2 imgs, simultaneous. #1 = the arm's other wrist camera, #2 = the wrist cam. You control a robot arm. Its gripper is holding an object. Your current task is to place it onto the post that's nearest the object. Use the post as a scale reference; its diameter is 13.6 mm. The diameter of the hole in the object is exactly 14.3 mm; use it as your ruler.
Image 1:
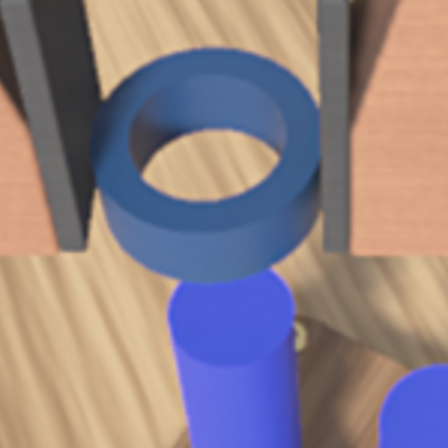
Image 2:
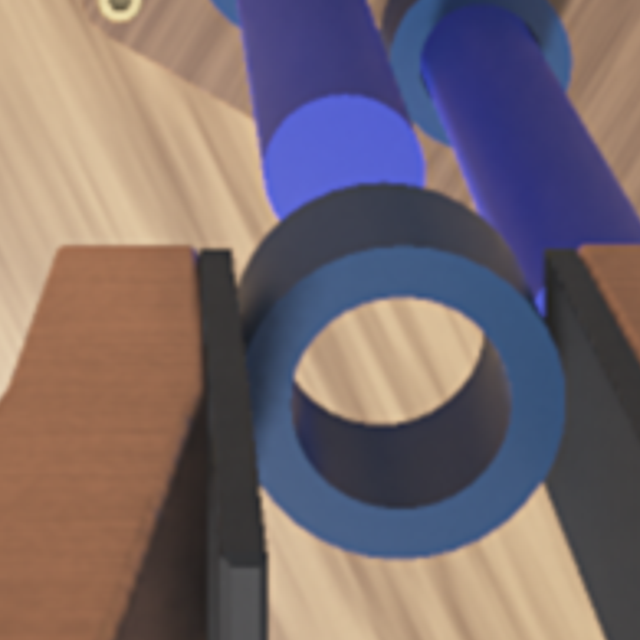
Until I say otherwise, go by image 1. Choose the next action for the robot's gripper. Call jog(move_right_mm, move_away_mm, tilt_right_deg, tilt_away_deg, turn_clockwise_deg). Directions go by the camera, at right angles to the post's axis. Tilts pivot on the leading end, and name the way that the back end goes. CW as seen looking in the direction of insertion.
jog(0.1, -0.3, 0, 0, 0)
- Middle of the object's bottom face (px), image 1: (213, 189)
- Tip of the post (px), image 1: (230, 311)
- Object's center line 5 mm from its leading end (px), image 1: (209, 158)
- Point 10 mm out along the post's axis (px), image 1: (224, 259)
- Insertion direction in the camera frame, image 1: [0.00, 0.62, 0.79]
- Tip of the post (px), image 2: (344, 173)
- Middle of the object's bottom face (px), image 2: (381, 325)
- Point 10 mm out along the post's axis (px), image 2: (360, 238)
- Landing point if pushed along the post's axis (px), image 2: (342, 171)
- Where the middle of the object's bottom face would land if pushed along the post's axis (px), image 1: (229, 309)
